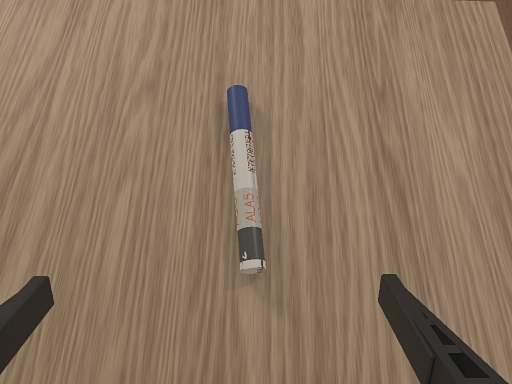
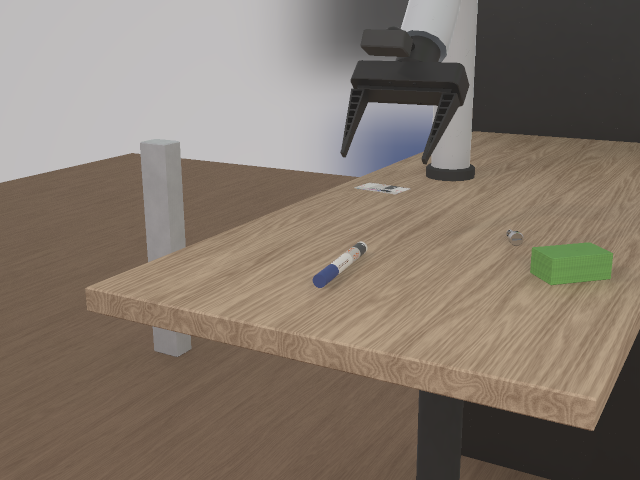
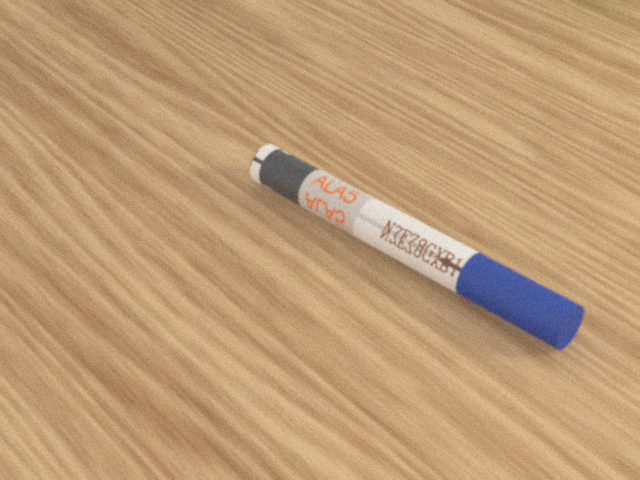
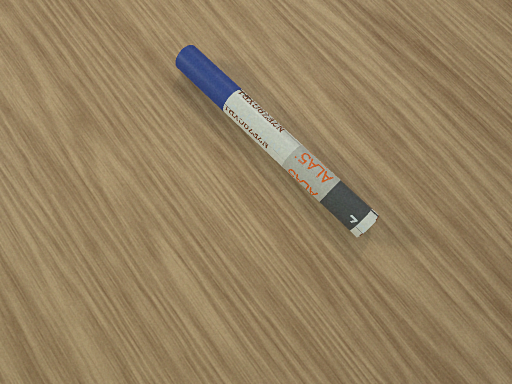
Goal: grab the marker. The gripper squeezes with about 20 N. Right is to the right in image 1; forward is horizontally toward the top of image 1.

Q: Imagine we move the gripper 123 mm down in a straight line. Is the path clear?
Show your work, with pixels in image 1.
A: Path of the gripper's tip: (217, 288) to (231, 327)
Height above the table: 119 mm to -3 mm
After 117 mm, a finger hits the table at (320, 332).
Answer: No
